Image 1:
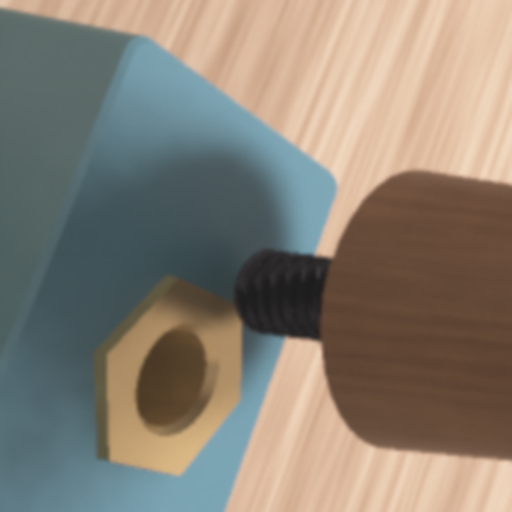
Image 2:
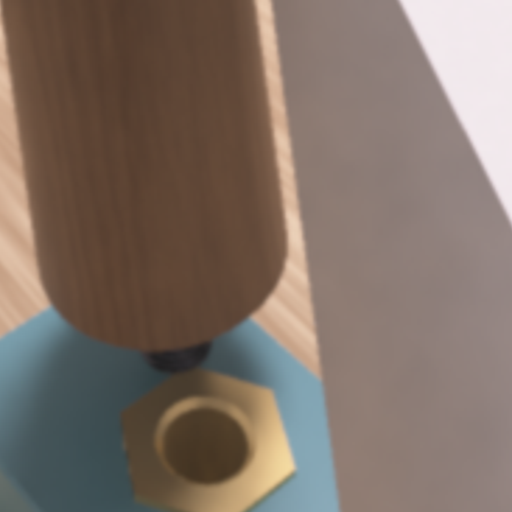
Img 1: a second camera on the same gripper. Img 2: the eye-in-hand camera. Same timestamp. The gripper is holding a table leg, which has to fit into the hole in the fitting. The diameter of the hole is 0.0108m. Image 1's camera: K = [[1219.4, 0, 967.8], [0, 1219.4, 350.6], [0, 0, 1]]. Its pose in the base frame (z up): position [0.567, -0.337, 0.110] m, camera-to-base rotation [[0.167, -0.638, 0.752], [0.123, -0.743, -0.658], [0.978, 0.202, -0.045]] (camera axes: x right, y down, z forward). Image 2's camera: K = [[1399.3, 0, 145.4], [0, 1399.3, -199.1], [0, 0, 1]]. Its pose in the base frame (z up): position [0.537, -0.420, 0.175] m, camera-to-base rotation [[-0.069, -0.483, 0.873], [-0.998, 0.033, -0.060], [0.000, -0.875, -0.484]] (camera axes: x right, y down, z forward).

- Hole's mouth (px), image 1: (179, 379)
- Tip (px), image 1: (262, 291)
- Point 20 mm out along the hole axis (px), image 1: (356, 417)
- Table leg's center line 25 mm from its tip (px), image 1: (467, 317)
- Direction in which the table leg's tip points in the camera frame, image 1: [-0.99, -0.12, 0.11]
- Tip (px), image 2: (176, 344)
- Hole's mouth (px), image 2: (205, 440)
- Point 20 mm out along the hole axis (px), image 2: (209, 328)
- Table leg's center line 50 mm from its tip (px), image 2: (134, 47)
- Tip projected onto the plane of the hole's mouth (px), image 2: (176, 354)
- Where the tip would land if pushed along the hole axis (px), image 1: (247, 288)
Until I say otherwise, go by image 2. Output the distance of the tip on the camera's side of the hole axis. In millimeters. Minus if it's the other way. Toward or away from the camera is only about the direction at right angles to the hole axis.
-12.7
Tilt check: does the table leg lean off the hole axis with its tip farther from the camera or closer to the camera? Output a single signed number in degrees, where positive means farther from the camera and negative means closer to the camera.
1
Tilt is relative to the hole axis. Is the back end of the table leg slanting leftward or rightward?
It slants leftward.
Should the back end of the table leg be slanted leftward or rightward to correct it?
It should be slanted rightward.
